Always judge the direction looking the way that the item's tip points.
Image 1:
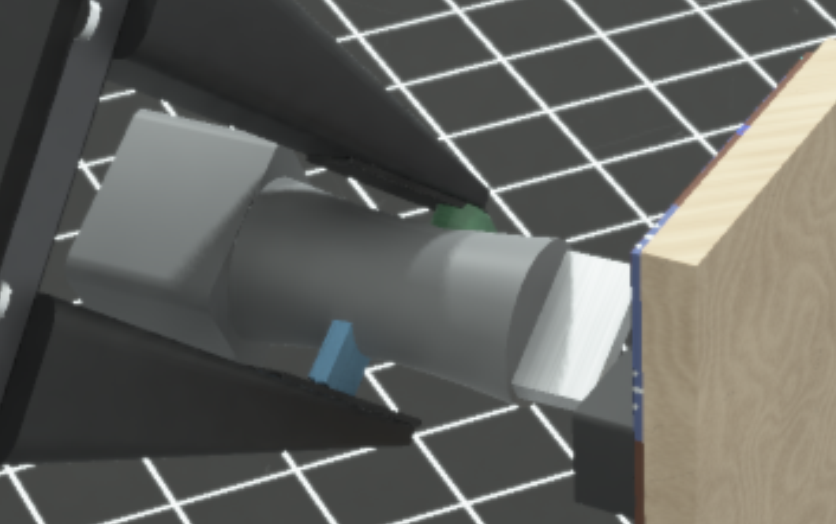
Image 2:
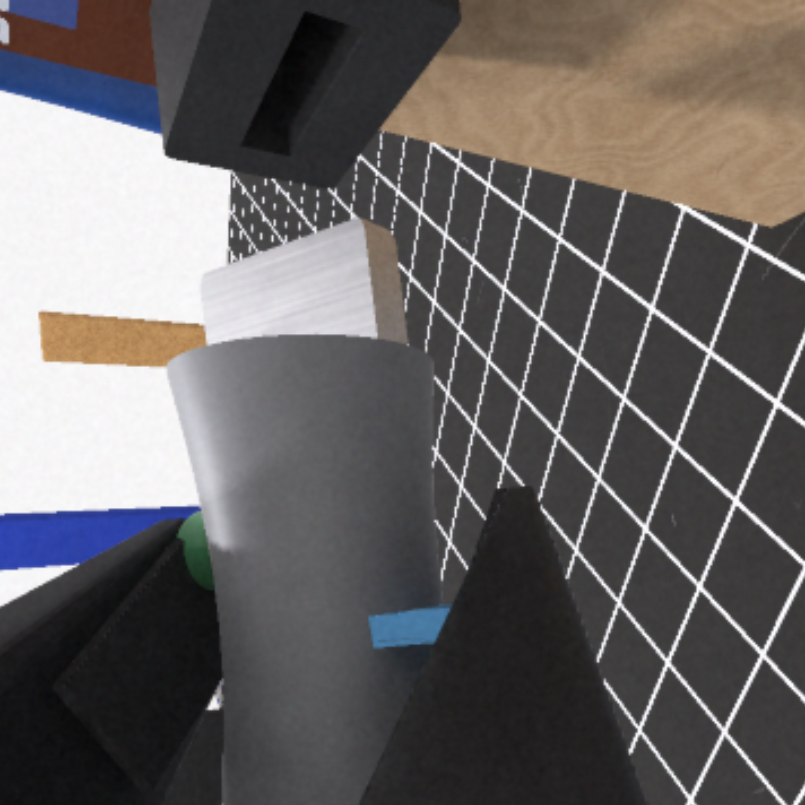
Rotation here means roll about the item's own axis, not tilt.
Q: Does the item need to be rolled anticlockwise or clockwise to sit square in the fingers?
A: clockwise
